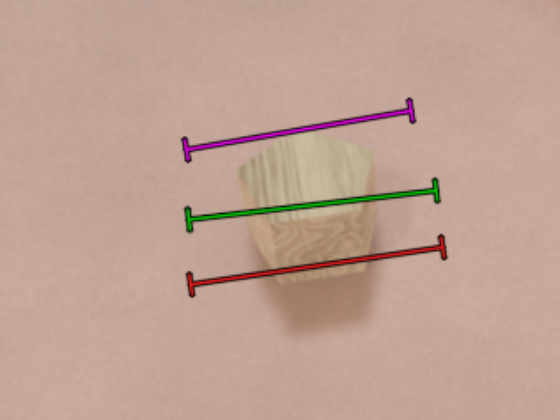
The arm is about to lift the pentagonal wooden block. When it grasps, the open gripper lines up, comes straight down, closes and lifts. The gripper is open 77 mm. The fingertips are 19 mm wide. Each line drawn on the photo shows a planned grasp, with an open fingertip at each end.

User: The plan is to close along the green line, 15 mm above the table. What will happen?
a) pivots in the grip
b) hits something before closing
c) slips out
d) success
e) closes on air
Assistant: d
